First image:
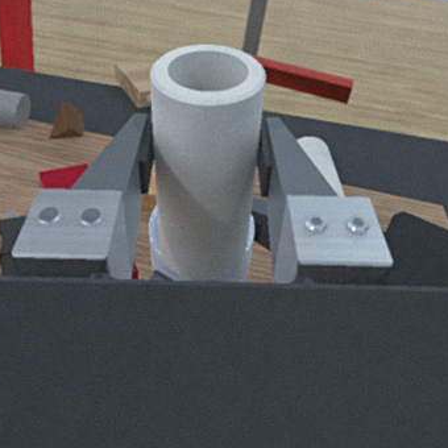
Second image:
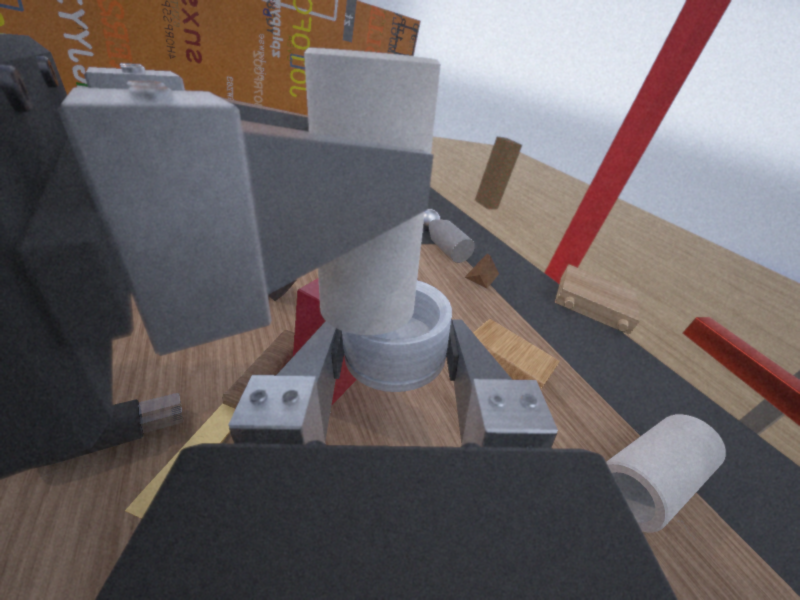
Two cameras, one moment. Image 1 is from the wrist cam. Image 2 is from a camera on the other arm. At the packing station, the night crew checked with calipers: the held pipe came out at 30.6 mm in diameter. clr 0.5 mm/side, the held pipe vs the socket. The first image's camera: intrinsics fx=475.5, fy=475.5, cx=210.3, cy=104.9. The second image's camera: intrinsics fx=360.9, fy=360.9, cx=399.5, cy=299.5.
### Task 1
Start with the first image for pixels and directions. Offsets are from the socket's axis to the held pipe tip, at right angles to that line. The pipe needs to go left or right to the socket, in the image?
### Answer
Left
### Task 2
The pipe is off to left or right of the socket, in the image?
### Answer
Right
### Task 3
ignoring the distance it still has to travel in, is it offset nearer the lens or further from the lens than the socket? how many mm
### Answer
nearer the lens, 11.7 mm
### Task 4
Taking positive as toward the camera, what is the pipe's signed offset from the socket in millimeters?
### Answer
+11.7 mm
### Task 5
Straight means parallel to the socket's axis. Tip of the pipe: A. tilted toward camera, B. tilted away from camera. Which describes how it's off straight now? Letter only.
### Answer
A
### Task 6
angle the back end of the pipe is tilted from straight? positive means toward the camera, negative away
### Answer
-3°
